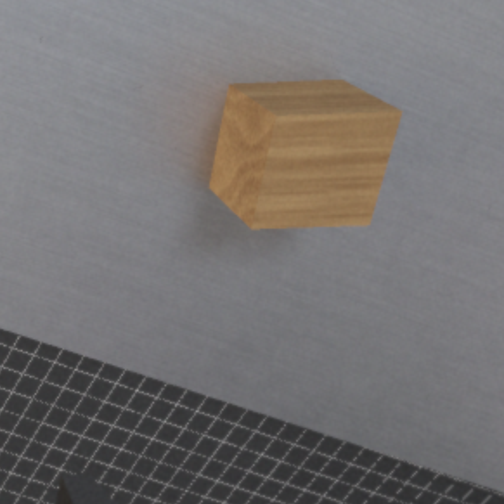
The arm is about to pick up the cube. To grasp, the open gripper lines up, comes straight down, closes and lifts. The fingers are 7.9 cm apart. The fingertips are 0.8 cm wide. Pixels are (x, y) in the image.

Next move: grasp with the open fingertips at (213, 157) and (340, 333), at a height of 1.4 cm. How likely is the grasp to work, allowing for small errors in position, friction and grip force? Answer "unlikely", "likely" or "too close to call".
unlikely
